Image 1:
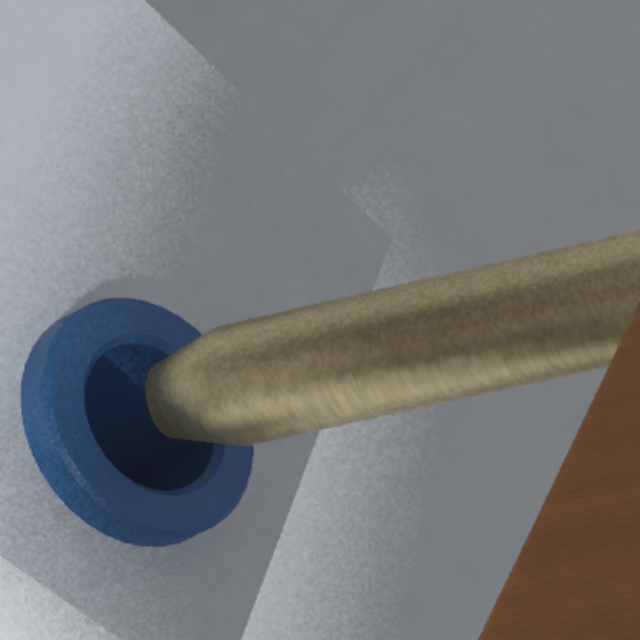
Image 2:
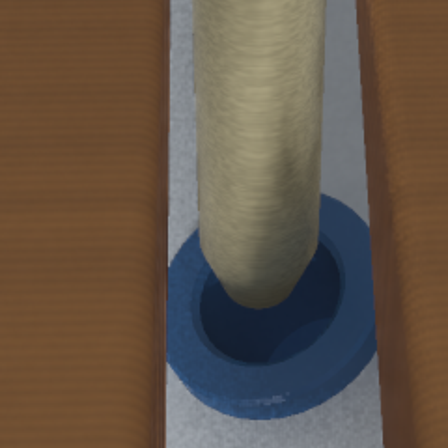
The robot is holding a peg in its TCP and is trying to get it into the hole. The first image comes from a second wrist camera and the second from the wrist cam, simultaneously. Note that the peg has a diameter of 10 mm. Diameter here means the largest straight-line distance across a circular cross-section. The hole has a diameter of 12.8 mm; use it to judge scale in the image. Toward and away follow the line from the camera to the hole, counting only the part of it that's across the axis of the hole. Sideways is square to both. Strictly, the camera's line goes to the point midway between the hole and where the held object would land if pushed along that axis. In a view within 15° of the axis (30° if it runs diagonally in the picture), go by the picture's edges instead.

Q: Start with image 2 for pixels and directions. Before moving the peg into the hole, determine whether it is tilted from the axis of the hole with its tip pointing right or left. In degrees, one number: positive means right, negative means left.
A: -20

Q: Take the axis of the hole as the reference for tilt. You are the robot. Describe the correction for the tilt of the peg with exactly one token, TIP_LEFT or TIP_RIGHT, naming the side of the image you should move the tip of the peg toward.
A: TIP_RIGHT

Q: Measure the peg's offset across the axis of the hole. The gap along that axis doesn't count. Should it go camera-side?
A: Yes.

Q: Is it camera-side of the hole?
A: No.
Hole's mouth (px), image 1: (157, 413)
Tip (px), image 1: (166, 400)
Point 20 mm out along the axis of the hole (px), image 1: (331, 327)
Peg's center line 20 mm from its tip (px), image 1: (394, 349)
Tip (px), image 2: (258, 278)
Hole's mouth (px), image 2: (267, 291)
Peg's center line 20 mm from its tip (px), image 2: (259, 125)
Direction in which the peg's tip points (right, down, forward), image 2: [-0.02, 0.74, 0.68]
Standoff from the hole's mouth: 1.2 mm
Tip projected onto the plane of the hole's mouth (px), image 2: (263, 285)
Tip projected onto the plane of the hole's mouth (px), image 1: (156, 405)

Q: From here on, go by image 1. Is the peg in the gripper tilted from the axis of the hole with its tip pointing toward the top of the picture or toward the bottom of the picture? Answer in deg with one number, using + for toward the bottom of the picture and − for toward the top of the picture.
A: -13
